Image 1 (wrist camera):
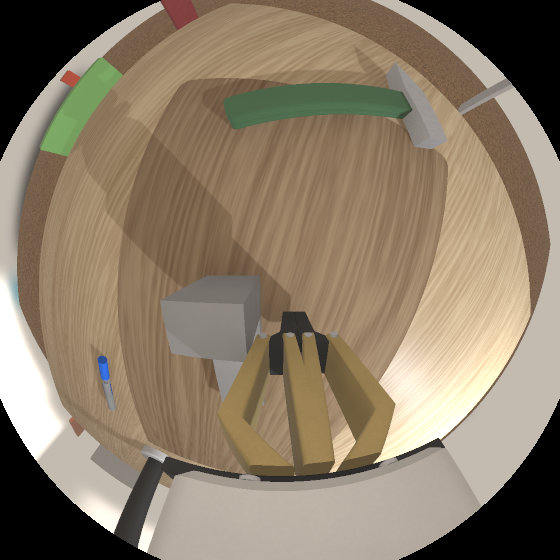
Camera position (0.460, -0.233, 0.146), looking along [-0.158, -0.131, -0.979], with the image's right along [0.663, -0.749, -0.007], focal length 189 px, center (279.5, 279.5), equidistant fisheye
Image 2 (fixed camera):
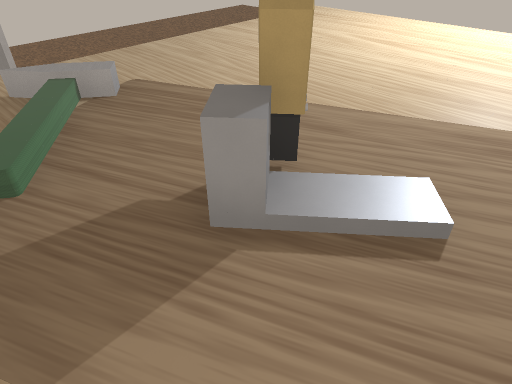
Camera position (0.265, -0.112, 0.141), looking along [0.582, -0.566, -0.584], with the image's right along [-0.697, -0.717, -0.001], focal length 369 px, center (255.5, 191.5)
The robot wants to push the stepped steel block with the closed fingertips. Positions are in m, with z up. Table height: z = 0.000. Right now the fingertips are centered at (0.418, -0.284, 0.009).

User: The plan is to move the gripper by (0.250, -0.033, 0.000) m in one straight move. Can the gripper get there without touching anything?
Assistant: Yes.

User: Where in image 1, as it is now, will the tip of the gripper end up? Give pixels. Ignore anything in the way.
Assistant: (460, 167)

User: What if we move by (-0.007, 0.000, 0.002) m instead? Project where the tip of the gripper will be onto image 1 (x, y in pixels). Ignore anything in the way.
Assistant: (287, 332)

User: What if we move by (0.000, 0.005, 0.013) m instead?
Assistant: (290, 328)

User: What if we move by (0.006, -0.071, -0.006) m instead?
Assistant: (350, 359)

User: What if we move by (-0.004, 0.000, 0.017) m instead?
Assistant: (291, 338)
